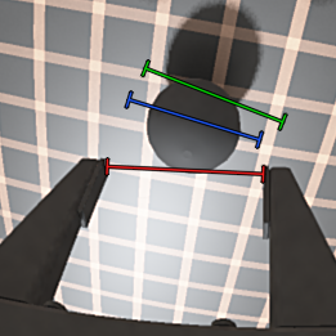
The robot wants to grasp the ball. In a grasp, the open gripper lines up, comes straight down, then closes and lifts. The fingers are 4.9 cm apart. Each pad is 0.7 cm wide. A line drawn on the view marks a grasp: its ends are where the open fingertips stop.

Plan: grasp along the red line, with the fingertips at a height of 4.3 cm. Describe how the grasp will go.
The fingers miss it, and close on air.
